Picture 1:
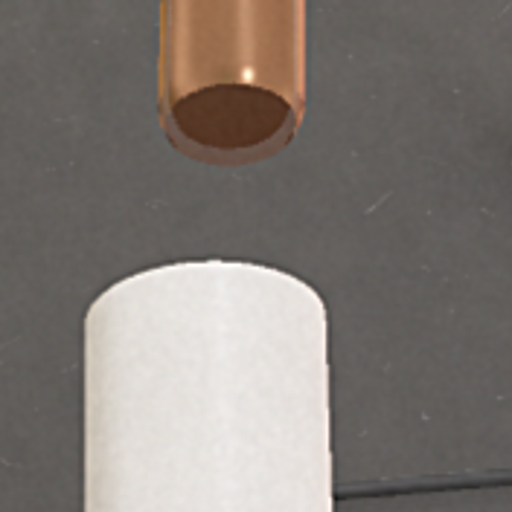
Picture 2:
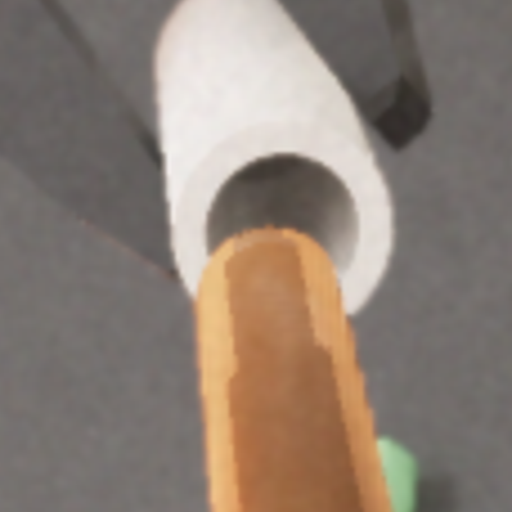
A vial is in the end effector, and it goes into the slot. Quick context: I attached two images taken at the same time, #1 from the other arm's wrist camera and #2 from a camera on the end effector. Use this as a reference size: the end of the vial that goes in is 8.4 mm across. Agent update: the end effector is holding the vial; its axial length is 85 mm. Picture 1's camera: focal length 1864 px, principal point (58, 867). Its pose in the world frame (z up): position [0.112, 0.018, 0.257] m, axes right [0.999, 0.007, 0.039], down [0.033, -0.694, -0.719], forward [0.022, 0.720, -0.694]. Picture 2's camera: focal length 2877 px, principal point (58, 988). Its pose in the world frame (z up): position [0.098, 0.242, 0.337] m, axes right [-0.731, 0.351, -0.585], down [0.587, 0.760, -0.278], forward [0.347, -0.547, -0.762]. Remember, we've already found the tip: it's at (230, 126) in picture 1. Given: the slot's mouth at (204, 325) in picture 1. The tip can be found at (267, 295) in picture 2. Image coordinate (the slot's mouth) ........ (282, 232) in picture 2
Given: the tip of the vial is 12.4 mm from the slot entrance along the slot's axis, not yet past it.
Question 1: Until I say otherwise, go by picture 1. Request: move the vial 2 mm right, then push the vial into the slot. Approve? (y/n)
No. That move goes the wrong way. Tilt the vial's rear end 2° toward the camera, pivoting on its tip. Move the vial 2 mm left. Then push it straight in.
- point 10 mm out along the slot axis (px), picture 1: (201, 166)
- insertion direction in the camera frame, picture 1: [0.00, 0.98, -0.21]
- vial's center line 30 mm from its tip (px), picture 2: (296, 479)
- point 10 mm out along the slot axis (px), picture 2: (291, 270)
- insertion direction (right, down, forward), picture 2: [0.01, -0.46, 0.89]
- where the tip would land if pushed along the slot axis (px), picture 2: (257, 245)
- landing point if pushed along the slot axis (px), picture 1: (234, 321)
